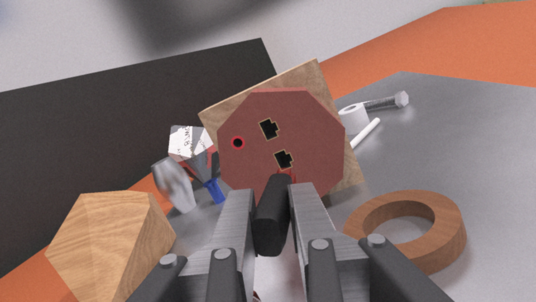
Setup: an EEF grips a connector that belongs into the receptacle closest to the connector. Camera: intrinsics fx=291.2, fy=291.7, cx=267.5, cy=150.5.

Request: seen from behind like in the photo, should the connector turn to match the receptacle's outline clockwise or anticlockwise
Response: anticlockwise
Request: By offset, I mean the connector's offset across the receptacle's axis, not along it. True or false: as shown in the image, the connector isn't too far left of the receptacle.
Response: True
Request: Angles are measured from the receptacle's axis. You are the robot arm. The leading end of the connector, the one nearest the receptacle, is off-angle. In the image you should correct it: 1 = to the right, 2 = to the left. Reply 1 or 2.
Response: 2
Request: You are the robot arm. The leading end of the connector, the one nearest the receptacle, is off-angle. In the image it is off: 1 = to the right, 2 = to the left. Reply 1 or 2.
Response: 1
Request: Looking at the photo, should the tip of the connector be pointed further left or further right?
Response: It should be pointed further left.
